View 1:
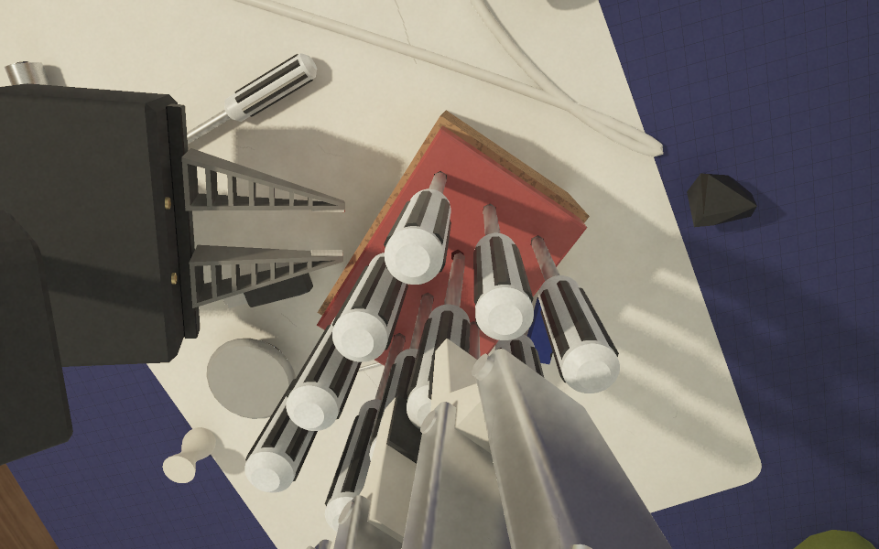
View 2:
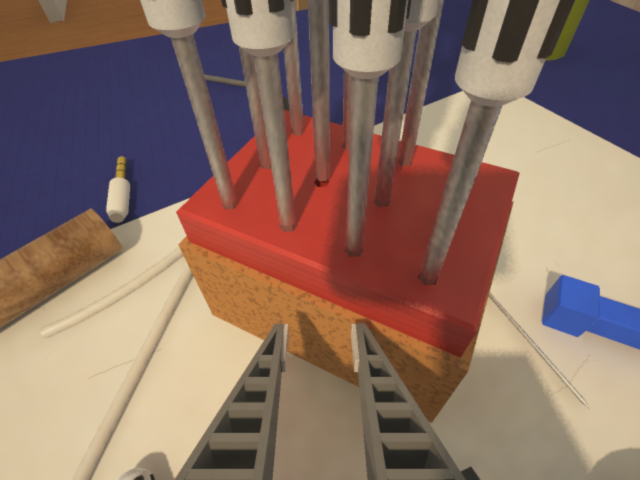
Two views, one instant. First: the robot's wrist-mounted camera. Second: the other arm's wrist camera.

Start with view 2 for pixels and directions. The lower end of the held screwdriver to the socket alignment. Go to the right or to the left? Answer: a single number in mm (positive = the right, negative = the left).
-0.5

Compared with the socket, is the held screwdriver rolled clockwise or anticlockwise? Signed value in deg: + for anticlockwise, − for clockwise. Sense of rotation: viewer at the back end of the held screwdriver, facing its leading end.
-5

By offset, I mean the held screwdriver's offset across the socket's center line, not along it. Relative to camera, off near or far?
Far

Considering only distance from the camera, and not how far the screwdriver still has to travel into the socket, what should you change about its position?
Move it closer to the camera

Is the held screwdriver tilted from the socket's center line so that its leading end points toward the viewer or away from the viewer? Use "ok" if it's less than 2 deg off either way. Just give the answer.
ok

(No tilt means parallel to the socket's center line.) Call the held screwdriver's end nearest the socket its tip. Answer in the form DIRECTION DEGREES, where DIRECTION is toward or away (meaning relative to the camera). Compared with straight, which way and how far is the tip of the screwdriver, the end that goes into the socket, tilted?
away 2

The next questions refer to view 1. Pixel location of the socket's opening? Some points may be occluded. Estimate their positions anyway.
(457, 256)

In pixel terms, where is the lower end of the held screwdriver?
(459, 258)

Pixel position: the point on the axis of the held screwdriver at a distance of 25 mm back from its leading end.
(456, 276)

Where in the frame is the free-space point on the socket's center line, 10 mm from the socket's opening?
(456, 262)

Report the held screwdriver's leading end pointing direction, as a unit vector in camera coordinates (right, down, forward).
[0.10, -0.33, 0.94]

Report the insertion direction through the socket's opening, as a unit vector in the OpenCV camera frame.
[0.07, -0.33, 0.94]

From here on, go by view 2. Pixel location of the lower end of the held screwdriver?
(322, 177)

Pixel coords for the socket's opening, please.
(321, 182)

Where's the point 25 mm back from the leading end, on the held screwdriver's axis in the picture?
(321, 123)

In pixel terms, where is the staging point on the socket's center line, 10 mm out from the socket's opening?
(321, 162)

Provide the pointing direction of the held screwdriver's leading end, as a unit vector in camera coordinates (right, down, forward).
[0.02, 0.62, 0.78]

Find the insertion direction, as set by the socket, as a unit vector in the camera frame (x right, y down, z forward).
[0.03, 0.65, 0.76]

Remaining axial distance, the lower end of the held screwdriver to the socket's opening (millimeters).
1.7 mm

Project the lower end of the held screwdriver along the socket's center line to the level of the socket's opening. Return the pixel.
(322, 180)

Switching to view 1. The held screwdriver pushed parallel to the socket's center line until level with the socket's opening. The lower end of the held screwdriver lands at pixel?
(459, 257)
